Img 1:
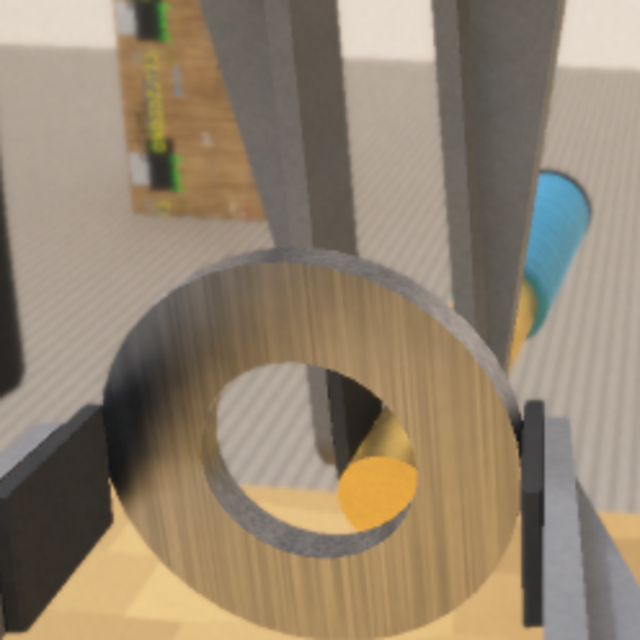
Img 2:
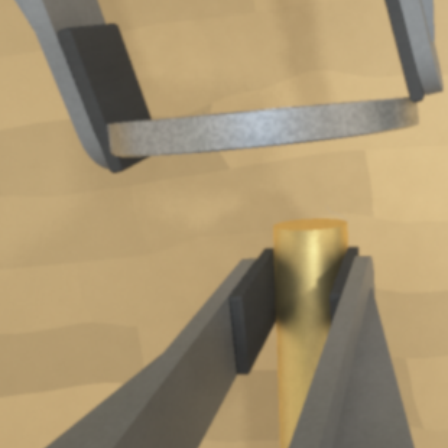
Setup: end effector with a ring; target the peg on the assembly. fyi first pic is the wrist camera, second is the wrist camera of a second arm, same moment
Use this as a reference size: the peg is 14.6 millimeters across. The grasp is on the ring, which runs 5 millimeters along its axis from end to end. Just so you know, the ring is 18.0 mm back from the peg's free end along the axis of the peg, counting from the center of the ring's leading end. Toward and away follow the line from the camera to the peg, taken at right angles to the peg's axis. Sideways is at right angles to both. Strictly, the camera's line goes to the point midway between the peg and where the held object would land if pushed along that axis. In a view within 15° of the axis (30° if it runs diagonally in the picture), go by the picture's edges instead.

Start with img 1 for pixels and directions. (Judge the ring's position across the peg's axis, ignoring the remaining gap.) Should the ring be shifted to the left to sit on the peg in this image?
No

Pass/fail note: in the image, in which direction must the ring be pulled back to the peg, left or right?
Right

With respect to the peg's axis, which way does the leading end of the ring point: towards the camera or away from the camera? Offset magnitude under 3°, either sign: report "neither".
away

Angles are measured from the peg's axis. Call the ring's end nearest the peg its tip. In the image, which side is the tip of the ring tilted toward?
Left

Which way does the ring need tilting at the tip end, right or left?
Right

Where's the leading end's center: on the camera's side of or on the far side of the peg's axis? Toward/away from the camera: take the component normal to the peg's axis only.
camera's side

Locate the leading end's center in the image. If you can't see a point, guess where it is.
x=320, y=441

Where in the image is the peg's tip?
x=388, y=502

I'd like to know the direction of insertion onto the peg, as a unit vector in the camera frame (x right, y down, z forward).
[0.21, -0.38, 0.90]

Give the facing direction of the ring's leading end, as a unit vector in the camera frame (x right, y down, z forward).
[0.14, -0.34, 0.93]

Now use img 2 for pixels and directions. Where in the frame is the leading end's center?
x=274, y=137

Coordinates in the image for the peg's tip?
x=310, y=224

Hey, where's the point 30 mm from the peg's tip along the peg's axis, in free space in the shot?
x=306, y=72

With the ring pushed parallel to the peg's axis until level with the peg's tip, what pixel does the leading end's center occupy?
x=278, y=245

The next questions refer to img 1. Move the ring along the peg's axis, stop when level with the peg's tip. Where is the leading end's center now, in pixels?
x=374, y=363

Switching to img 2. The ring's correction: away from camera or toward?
Away from the camera.

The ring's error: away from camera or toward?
Toward the camera.
